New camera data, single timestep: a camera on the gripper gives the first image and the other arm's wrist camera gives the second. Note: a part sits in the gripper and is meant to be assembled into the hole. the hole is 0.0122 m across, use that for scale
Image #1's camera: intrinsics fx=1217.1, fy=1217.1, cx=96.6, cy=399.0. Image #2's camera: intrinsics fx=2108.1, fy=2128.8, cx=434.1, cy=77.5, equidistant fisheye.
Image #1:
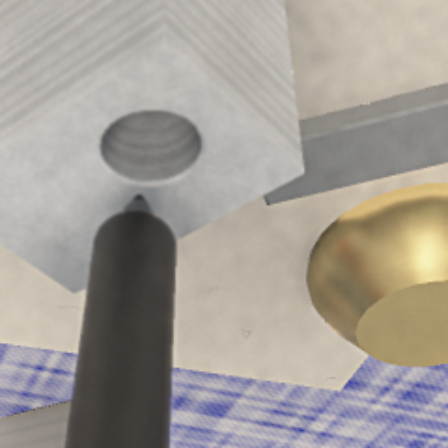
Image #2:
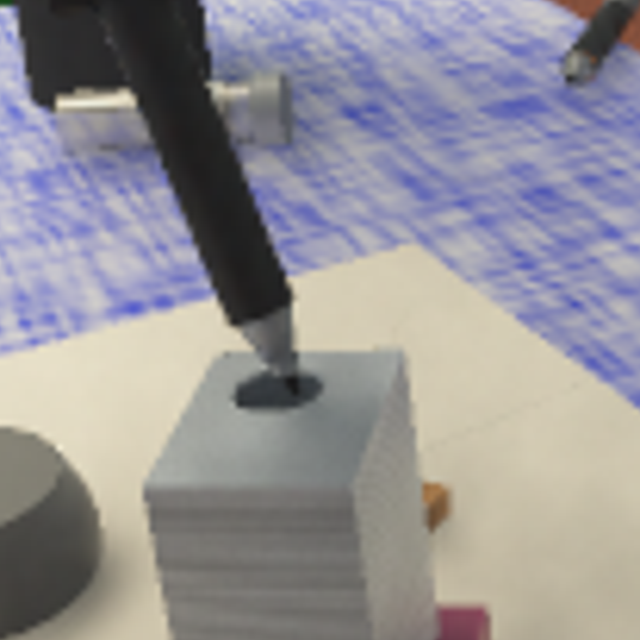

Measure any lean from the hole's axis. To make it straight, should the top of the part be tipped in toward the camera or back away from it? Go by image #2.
It should be tipped 15 degrees in toward the camera.
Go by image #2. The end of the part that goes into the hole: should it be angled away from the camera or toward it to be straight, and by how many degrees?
Away from the camera, 15°
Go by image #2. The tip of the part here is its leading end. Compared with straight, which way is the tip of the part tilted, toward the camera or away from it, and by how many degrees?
Toward the camera, 15°
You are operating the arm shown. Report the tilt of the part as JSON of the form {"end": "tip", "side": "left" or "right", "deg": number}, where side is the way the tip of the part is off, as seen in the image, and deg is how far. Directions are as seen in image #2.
{"end": "tip", "side": "right", "deg": 14}
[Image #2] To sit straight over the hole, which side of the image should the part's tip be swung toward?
Left
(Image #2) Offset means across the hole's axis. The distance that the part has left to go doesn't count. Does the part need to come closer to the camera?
No.
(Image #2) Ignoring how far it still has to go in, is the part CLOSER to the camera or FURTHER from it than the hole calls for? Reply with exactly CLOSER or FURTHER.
CLOSER
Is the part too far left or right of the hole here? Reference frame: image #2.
right
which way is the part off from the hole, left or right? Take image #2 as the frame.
right
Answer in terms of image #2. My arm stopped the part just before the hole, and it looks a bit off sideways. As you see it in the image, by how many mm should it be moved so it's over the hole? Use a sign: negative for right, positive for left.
+2.5 mm
